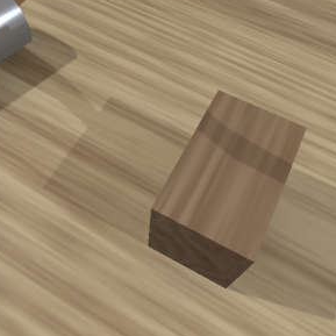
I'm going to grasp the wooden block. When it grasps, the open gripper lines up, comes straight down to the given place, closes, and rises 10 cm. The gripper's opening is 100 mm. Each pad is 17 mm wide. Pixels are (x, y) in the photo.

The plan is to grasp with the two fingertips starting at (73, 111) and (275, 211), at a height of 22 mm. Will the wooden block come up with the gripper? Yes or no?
Yes
